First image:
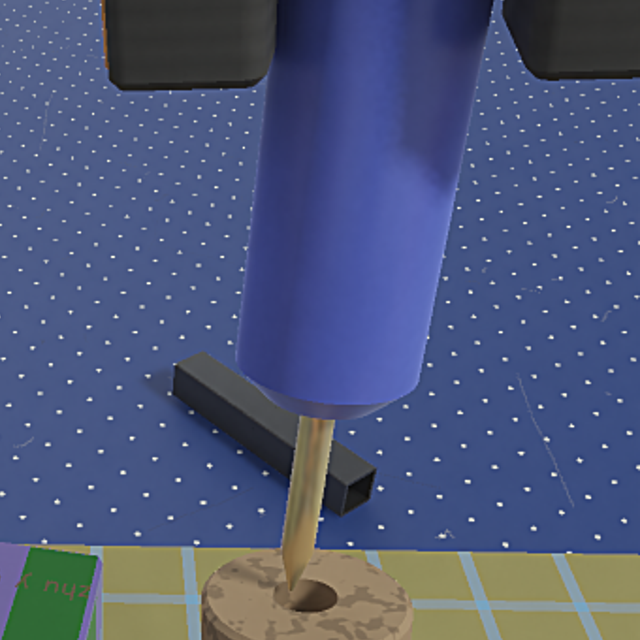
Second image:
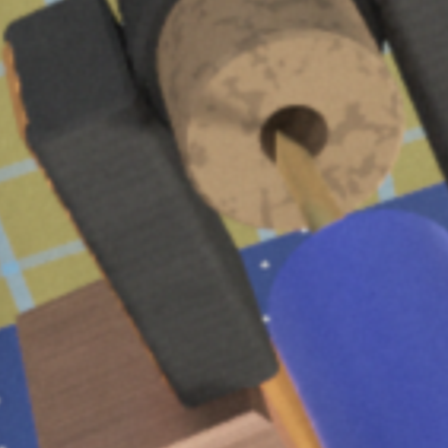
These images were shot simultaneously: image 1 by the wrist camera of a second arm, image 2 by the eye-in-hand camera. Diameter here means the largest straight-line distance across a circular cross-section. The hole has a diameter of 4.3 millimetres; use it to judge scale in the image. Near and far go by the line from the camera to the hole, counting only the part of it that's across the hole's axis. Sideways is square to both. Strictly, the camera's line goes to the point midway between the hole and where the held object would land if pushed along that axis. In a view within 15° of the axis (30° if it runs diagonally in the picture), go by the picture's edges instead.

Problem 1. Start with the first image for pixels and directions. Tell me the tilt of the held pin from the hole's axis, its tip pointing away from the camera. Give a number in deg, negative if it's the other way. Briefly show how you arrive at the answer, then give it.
If it were straight, the held pin would be seen about 59° from end-on
It's seen about 55° from end-on
Its back end leans 59 - 55 = 4° nearer to the camera, so its tip points further from the camera
So: 4
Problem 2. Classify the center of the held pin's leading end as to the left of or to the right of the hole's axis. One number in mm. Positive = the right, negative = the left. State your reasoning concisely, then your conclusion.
Tip at (290, 589), hole at (305, 595)
Gap along the axis ≈ 0.2 mm
Pushed straight in, it lands at (290, 591)
Its miss has a component of 14.7 px to the left
Scale that way ≈ 15.32 px/mm
Offset = 14.7 / 15.32 = 1.0 mm
So: -1.0
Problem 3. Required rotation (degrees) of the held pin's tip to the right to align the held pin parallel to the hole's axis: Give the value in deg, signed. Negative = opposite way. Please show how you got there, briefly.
Tip at (290, 589)
30 mm back along its center line: (359, 143)
If it were straight, that would be at (307, 136)
The difference has a component of 52.2 px to the right
At about 18.45 px/mm, that's 52.2 / 18.45 = 2.8 mm
Its back end leans asin(2.8 / 30) = 5° that way, so its tip points to the left
So: 5
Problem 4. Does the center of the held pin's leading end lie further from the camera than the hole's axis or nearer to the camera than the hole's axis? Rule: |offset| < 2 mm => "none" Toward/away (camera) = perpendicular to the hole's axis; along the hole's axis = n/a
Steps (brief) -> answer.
The first image: tip at (290, 589), hole at (305, 595)
The second image: tip at (278, 134), hole at (293, 135)
Let g be the gap along the axis, d the offset away from the first image's camera, and s the offset to the right in the first image
s ≈ -1.0 mm
In the first image it looks 0.3 mm out along the axis: 0.85 g + 0.52 d = 0.3
In the second image it looks -0.4 mm out along the axis: 0.51 g - 0.83 d + 0.23 s = -0.4
Solving: g = 0.2 mm, d = 0.3 mm
So: none
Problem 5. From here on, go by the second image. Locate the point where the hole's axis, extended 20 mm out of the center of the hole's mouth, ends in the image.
(370, 323)
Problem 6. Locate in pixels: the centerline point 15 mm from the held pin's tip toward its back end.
(357, 279)
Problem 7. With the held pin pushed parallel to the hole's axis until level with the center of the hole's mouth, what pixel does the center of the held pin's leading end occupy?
(277, 132)
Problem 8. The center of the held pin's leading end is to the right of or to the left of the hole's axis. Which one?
left
